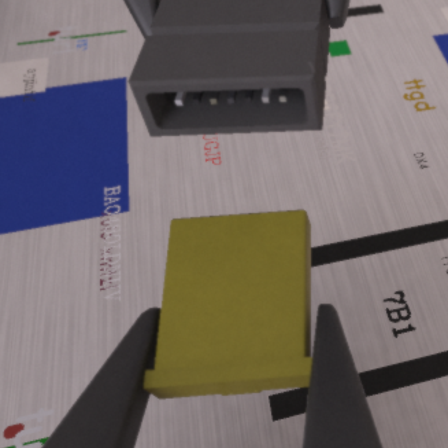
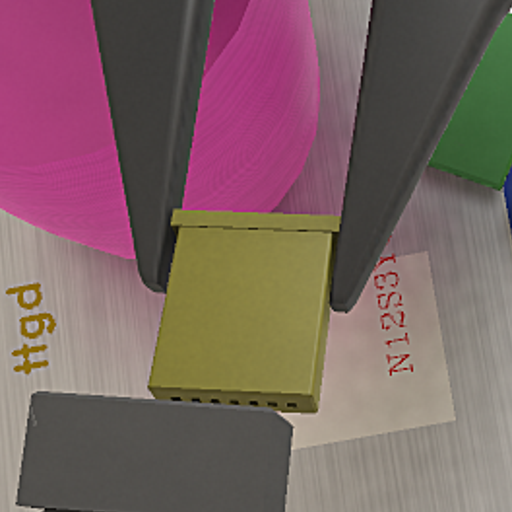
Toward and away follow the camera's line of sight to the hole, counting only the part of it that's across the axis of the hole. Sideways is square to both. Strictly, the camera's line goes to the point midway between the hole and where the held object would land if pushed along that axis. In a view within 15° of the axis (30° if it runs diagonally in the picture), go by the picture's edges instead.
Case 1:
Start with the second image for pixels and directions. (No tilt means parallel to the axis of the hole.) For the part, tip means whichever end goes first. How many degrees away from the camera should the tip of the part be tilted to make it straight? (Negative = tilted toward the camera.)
14.2°
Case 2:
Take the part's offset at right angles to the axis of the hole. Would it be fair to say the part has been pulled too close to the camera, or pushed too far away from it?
pushed
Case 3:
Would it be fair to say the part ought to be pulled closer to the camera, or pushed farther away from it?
pulled
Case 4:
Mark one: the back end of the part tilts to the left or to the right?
right
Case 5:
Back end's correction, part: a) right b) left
b
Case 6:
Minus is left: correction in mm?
-6 mm
